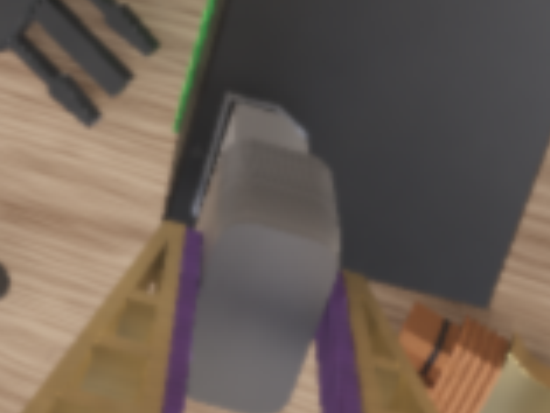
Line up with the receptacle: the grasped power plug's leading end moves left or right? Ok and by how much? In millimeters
0.6 mm left
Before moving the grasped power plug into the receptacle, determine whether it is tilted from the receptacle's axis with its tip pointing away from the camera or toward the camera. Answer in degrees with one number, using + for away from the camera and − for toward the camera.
0
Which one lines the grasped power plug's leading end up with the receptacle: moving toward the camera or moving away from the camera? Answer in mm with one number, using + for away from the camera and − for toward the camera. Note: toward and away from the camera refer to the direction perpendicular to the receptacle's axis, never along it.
1.8
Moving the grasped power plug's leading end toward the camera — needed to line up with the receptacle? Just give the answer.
No
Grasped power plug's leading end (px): x=255, y=169
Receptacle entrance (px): x=251, y=165
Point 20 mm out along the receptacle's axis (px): x=250, y=230
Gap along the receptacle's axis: 4.9 mm
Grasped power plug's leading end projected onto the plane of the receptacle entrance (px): x=255, y=155
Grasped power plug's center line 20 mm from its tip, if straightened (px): x=254, y=237
